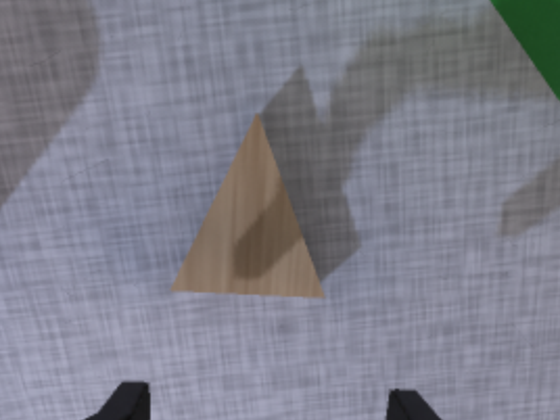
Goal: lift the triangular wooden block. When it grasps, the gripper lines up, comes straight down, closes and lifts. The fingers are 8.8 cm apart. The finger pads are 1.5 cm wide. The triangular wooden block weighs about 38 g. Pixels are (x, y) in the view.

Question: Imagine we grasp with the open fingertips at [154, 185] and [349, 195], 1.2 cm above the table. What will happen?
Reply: It's held firmly, and lifts cleanly.
